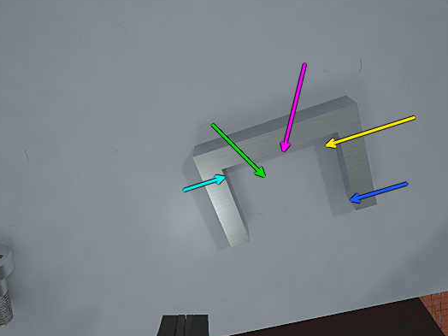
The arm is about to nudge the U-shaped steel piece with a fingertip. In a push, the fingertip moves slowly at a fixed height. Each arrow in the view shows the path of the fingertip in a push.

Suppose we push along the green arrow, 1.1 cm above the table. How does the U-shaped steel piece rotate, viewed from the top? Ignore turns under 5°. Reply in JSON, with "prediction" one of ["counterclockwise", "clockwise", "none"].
{"prediction": "counterclockwise"}
